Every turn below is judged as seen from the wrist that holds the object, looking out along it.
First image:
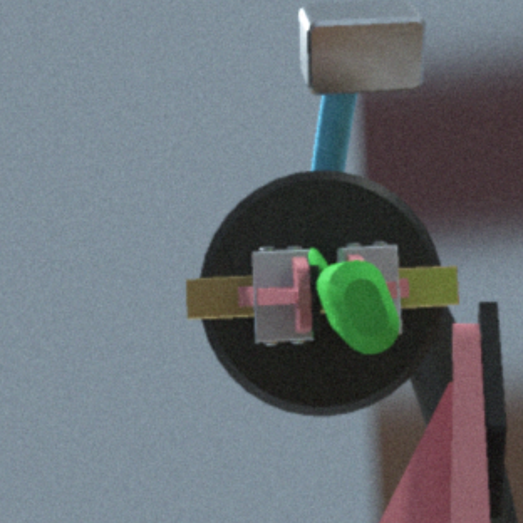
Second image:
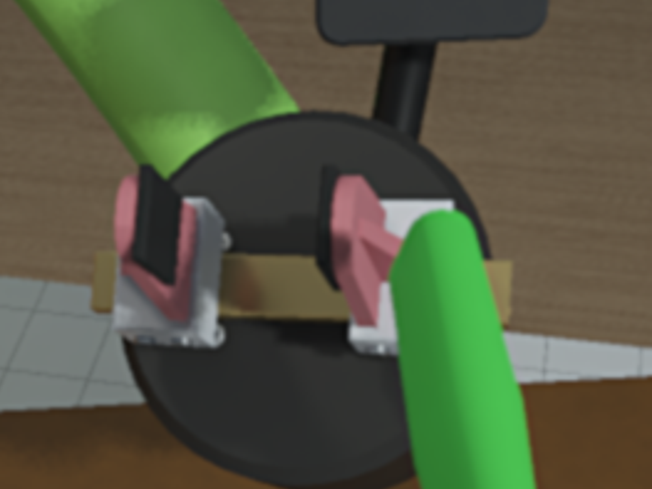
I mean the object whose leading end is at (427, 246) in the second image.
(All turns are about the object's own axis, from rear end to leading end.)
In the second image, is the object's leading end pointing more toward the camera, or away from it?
Away
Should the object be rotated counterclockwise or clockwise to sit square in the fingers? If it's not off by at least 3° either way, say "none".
Counterclockwise
